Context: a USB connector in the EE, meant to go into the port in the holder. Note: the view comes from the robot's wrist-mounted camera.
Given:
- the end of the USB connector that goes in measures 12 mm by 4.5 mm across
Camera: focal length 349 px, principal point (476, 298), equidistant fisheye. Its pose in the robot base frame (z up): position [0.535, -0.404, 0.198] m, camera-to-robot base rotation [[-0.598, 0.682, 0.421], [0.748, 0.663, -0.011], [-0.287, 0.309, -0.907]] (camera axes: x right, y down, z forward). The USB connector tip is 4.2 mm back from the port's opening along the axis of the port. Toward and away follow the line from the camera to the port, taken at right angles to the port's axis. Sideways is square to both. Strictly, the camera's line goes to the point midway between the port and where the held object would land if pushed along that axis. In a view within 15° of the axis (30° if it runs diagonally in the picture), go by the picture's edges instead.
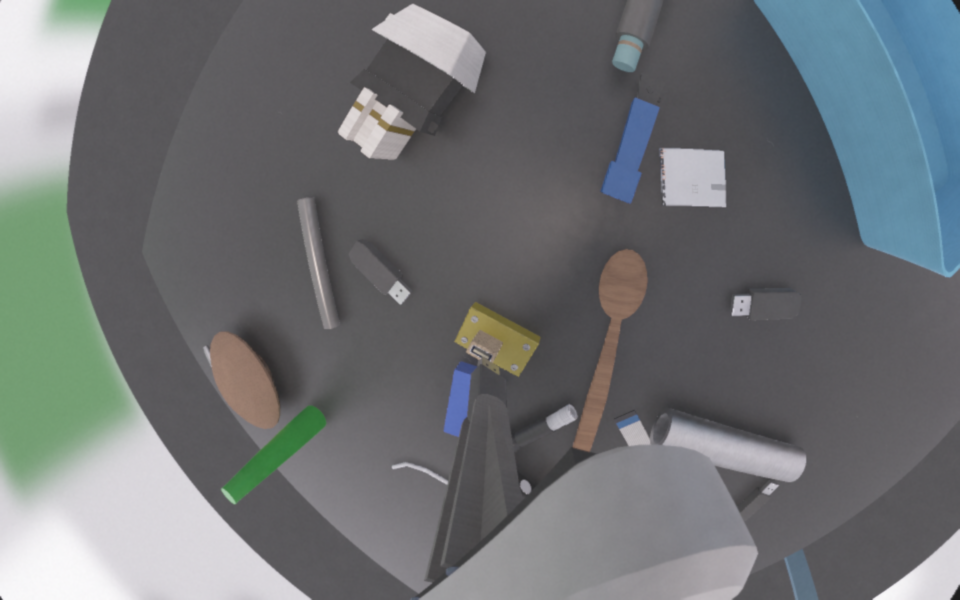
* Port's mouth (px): (481, 353)
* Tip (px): (488, 364)
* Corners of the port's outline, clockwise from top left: (473, 344), (492, 355), (489, 362), (469, 351)
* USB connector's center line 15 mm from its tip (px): (488, 380)
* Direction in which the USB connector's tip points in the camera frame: [0.04, -0.39, 0.92]
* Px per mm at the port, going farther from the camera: 1.5
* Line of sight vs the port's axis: 32°
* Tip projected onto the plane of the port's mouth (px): (490, 360)
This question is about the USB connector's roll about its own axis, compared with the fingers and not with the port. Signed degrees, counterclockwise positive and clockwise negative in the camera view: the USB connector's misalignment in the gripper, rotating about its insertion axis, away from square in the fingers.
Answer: -14°
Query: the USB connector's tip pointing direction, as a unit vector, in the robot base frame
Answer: [0.09, -0.24, -0.97]
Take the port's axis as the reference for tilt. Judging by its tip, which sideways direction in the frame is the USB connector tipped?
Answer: Left
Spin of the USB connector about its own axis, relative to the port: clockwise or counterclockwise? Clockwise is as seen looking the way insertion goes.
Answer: Clockwise
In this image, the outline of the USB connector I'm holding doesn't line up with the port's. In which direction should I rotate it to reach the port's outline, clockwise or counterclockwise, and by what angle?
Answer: Counterclockwise, 14°.
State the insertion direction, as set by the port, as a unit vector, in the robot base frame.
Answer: [0.00, 0.00, -1.00]
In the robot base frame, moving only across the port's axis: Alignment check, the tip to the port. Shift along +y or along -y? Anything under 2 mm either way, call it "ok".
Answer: -y
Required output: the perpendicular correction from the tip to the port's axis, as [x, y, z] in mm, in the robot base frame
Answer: [0.4, -6.7, 0.0]
